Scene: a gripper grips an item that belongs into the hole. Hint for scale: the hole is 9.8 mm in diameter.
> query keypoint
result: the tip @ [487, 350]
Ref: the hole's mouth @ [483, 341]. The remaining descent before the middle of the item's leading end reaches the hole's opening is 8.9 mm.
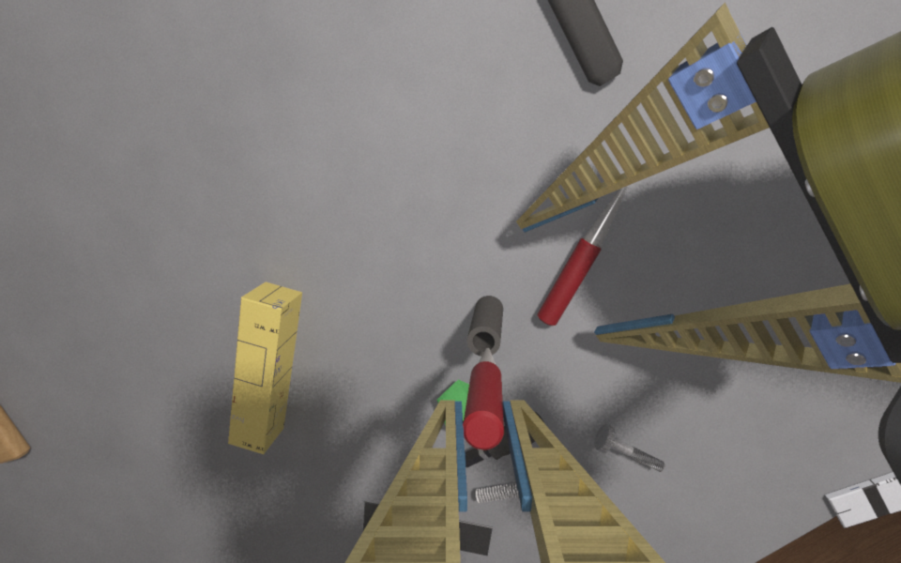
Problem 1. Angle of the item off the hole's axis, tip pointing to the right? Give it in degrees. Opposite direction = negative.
-1
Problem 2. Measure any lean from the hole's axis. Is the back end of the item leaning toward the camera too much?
Yes
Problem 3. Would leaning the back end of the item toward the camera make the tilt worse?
Yes
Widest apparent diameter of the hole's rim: 22 px
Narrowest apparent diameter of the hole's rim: 20 px
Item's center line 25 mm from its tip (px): [486, 369]
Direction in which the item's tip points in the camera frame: [0.11, -0.14, 0.98]
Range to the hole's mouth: 21.1 cm
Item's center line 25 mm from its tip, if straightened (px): [483, 380]
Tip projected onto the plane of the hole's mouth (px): [488, 340]
